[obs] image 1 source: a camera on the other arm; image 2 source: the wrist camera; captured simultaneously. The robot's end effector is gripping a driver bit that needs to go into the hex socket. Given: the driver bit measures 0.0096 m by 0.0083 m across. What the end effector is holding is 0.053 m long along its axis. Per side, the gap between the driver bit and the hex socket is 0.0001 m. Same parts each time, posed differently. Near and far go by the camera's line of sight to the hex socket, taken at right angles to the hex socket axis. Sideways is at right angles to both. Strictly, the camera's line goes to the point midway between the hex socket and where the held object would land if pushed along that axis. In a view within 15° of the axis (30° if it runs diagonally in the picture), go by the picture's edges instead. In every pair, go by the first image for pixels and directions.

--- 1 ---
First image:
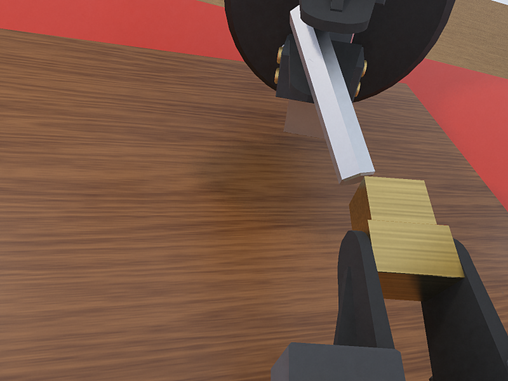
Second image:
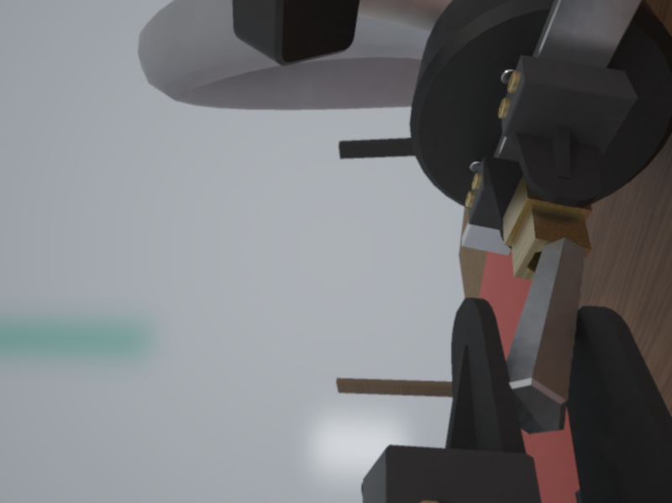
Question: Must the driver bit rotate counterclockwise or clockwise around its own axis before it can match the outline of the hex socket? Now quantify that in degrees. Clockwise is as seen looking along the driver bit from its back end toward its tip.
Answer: clockwise, 20 deg

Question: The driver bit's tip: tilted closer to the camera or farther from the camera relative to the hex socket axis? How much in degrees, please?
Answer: farther, 24 deg

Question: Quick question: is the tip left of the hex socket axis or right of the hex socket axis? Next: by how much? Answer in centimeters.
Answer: left, 0.58 cm

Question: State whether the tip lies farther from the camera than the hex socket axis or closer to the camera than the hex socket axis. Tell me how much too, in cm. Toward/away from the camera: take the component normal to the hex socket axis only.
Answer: closer, 0.26 cm

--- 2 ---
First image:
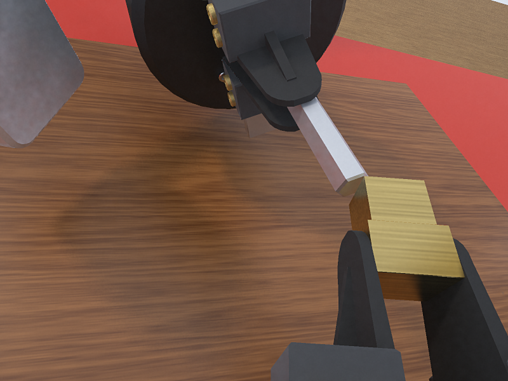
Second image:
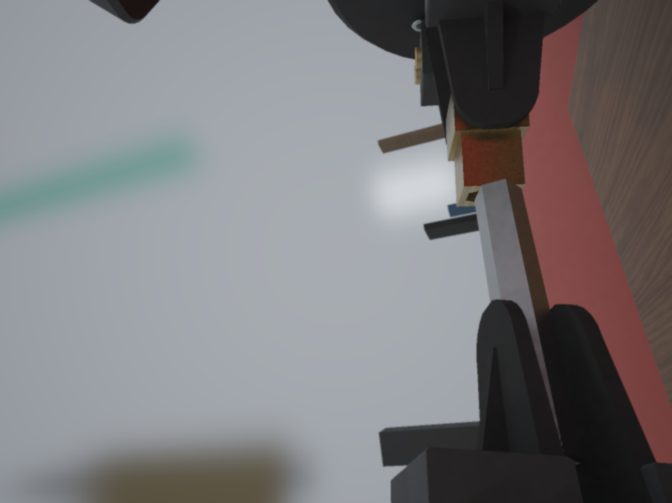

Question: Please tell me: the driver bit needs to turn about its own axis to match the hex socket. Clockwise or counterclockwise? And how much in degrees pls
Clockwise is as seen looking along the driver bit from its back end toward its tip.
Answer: counterclockwise, 10 deg

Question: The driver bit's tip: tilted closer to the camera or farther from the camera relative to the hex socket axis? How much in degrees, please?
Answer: farther, 9 deg

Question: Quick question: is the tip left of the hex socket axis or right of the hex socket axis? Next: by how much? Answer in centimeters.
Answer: left, 0.68 cm
